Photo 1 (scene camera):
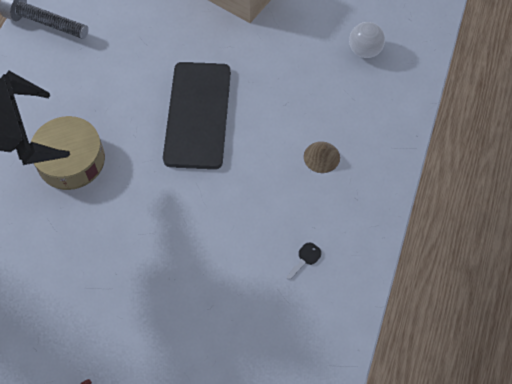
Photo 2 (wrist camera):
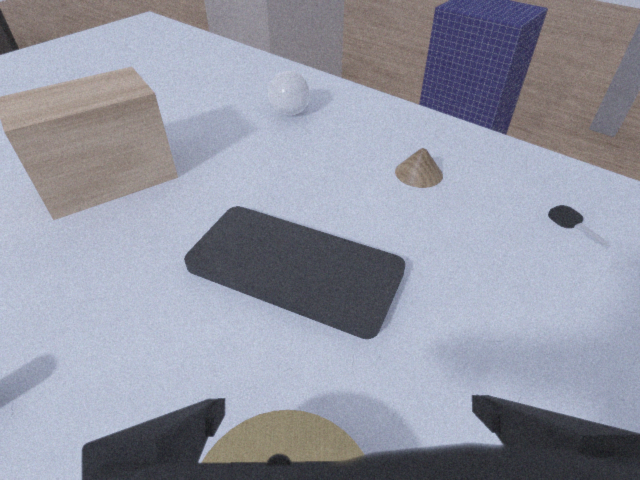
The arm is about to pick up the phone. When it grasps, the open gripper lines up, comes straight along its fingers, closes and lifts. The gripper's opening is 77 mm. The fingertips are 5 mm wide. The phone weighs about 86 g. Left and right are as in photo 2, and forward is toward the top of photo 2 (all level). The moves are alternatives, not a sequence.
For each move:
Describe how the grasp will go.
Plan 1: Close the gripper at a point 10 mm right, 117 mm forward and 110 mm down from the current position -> It slips out as the fingers close.
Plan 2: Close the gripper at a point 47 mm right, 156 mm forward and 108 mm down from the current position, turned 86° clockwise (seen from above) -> It slips out as the fingers close.
